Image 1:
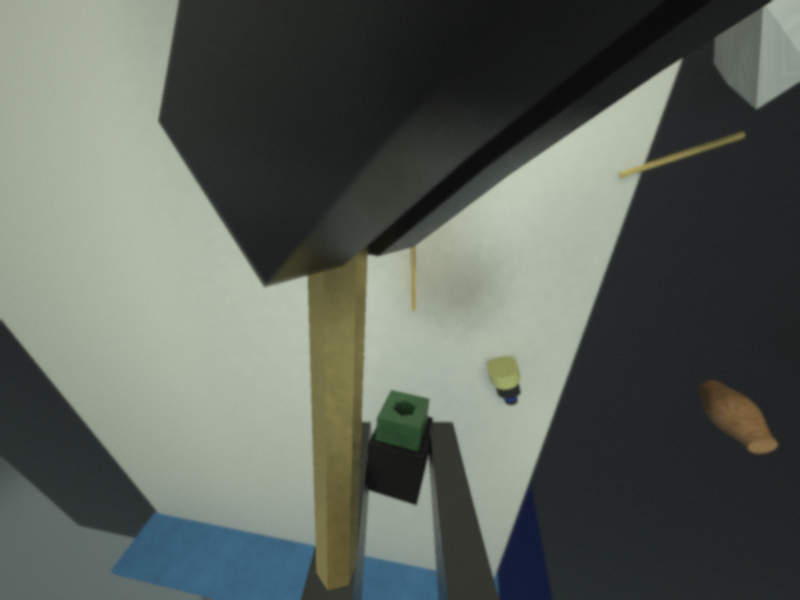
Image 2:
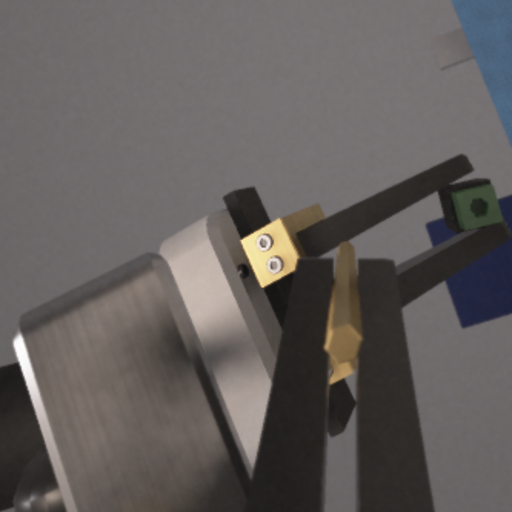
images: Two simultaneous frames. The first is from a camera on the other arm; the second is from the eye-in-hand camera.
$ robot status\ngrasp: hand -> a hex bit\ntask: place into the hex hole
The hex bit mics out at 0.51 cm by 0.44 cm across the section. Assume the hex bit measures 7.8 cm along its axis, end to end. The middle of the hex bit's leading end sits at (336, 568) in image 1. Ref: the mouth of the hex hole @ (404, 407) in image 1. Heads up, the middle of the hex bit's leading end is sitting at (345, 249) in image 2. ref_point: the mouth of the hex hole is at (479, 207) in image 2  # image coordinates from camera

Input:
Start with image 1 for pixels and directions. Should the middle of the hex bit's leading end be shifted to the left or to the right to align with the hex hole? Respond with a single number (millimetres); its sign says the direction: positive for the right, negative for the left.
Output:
10.0
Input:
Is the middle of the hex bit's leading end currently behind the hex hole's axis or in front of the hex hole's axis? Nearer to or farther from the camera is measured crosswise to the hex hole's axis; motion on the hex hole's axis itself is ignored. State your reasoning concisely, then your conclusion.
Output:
Image 1: tip at (336, 568), hex hole at (404, 407)
Image 2: tip at (345, 249), hex hole at (479, 207)
Let g be the gap along the axis, d the offset away from image 1's camera, and s the offset to the right in image 1
s ≈ -10.0 mm
In image 1 it looks -20.7 mm out along the axis: 0.78 g + 0.62 d + 0.05 s = -20.7
In image 2 it looks 21.9 mm across the axis (down is positive): -0.69 d + 0.73 s = 21.9
Solving: g = 7.7 mm, d = -42.3 mm
So: In front
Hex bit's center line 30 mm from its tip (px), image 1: (337, 370)
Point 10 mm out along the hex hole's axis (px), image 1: (407, 375)
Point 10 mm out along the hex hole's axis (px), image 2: (488, 210)
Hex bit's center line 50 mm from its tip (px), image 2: (345, 291)
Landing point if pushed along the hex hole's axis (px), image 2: (346, 245)
